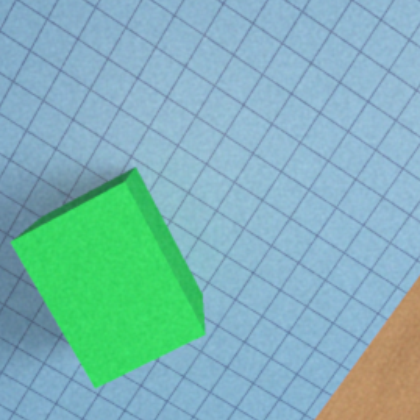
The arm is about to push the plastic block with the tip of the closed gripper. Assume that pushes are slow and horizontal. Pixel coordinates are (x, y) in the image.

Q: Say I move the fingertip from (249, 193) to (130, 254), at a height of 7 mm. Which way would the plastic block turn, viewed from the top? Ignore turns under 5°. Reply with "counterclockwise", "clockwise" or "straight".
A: straight

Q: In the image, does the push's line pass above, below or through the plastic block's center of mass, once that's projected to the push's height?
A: Through it

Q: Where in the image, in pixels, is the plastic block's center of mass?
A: (116, 270)
